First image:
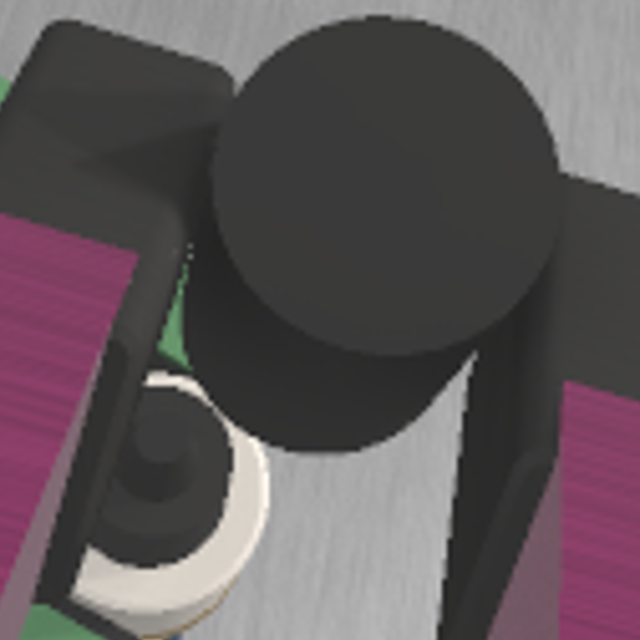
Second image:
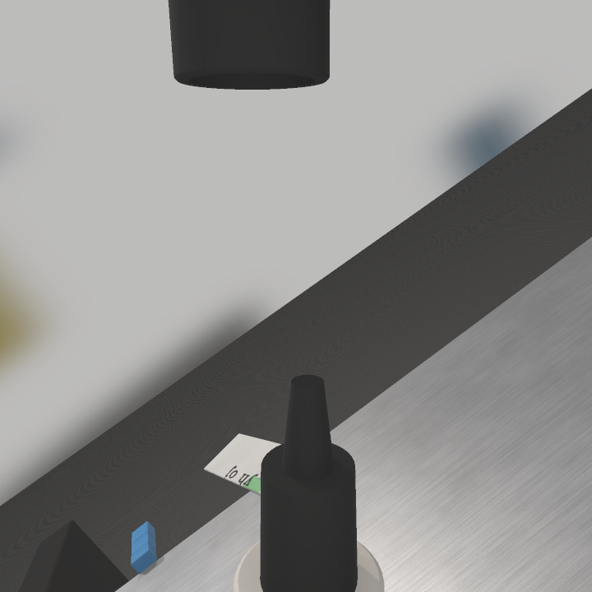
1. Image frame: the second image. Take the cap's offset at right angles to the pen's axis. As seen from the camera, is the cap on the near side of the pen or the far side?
far
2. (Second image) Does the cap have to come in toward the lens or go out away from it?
in
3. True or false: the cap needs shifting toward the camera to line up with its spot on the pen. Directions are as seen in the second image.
True
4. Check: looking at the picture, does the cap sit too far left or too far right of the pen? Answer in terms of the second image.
Too far left
